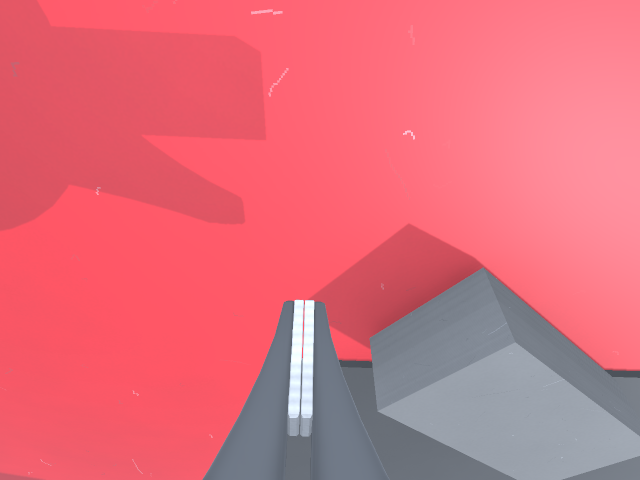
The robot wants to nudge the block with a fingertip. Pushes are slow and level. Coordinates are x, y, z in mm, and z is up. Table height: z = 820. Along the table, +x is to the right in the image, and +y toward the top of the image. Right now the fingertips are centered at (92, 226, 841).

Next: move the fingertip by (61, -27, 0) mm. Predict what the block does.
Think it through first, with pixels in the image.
The push goes from (304, 310) to (527, 374).
In the image, it goes mostly right.
The center of mass is at (512, 393). Projected to the push's height, it's at (521, 417).
The push's line passes above the center of mass.
Pushing right, above the center of mass, turns it clockwise.
Answer: It slides, and turns clockwise by about 15° (seen from above).
